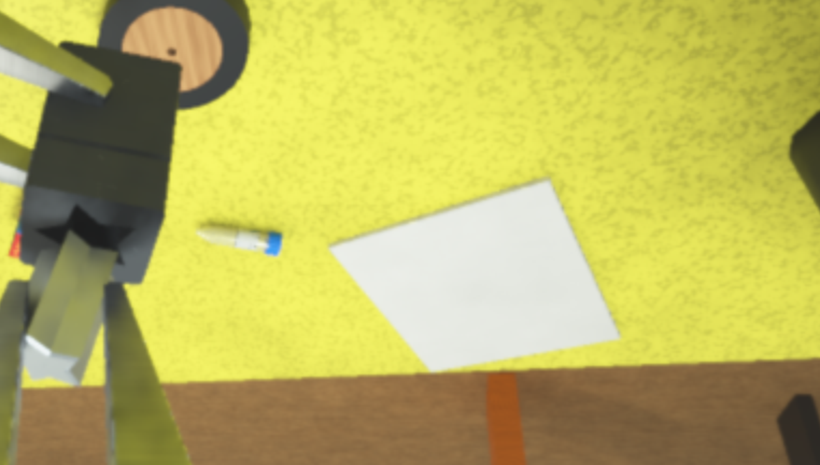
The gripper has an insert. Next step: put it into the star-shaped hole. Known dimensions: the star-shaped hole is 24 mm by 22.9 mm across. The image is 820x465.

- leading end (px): [83, 258]
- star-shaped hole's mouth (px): [87, 239]
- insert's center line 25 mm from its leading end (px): [49, 347]
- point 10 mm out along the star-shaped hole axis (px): [80, 275]
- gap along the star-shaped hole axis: 3.7 mm
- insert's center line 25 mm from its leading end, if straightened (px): [66, 353]
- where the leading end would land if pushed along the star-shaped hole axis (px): [86, 245]
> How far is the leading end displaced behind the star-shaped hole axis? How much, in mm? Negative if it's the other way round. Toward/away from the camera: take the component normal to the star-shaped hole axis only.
2.1
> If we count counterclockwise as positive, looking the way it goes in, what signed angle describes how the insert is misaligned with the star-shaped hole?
7°
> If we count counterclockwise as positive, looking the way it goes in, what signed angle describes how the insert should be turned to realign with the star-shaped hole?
-7°
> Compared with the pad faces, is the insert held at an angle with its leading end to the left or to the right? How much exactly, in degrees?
right, 17°
